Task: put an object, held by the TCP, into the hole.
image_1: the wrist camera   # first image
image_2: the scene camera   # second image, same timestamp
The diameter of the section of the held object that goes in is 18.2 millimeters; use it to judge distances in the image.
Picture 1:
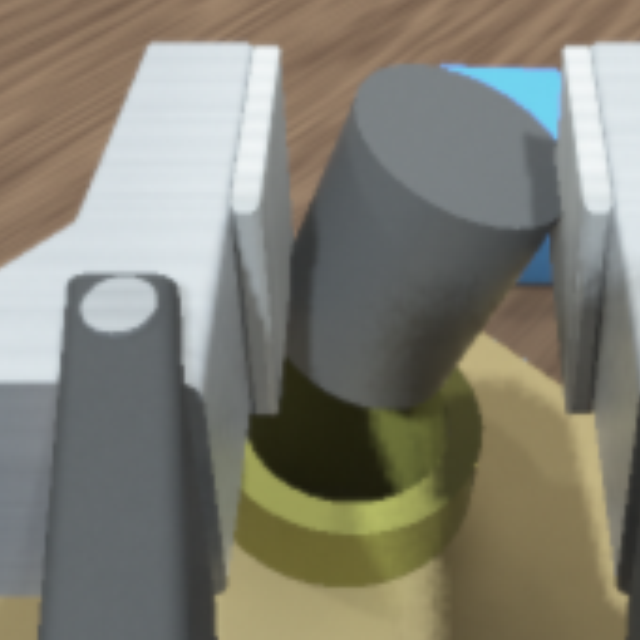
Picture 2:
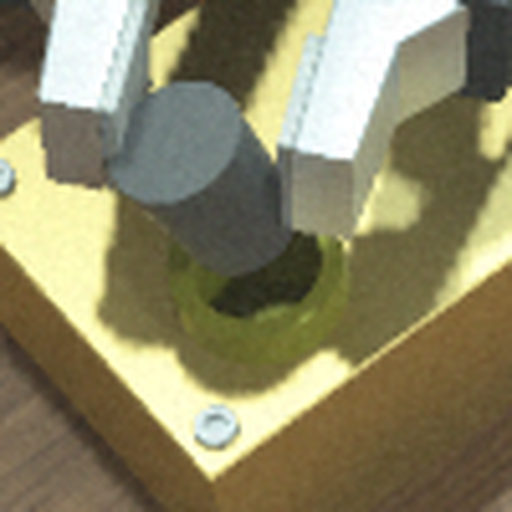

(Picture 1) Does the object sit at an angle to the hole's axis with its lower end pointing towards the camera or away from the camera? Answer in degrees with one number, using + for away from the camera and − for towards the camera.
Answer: -3
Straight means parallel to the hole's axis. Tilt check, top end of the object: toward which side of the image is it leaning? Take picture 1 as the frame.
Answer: Right
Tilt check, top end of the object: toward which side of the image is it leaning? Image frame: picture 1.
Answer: Right
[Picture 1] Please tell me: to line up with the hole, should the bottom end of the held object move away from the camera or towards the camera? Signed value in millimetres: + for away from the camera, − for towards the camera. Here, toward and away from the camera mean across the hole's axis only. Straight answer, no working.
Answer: -0.1
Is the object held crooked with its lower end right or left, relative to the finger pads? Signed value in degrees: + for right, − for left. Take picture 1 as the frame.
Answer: -23
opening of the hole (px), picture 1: (347, 416)
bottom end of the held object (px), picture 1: (361, 330)
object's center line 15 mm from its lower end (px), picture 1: (429, 208)
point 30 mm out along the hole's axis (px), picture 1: (381, 169)
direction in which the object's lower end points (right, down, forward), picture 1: [-0.39, 0.78, 0.49]
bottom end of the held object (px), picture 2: (243, 222)
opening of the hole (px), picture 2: (255, 261)
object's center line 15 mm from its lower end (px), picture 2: (198, 169)
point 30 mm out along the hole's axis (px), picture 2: (226, 152)
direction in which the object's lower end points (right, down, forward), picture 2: [0.28, 0.48, 0.83]
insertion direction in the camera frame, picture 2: [0.00, 0.50, 0.87]
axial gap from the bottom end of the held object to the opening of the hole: 11.2 mm
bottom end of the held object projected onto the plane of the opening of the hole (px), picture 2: (254, 262)
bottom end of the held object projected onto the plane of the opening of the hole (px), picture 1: (349, 415)
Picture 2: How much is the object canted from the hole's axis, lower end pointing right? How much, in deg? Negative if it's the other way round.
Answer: +16
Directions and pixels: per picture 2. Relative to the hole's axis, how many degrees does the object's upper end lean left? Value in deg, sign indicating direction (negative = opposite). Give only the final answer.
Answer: +16
